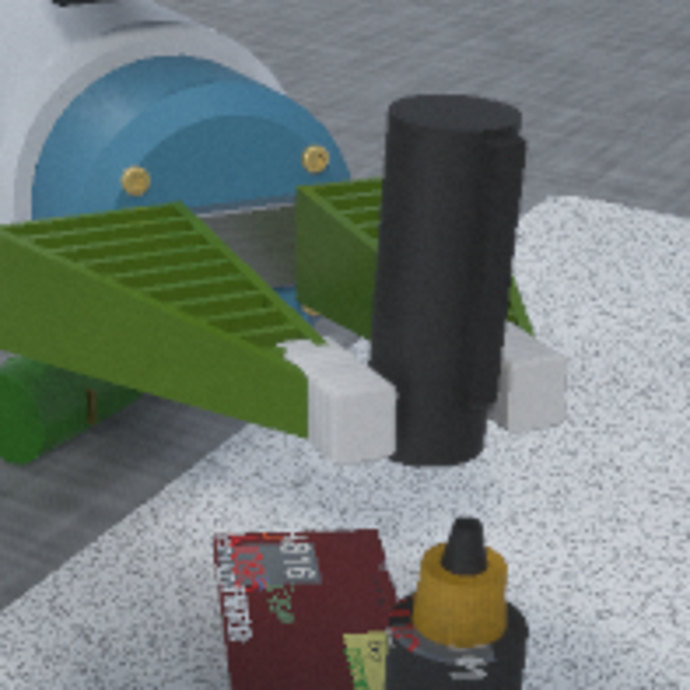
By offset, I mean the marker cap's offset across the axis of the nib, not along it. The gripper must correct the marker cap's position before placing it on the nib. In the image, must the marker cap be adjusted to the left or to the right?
To the right
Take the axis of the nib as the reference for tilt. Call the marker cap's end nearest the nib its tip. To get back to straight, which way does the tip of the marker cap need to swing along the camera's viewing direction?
Away from the camera
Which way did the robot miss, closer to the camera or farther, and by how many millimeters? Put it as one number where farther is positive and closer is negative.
+5.4 mm
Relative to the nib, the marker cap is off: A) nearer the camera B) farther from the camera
B
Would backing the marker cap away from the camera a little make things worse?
Yes
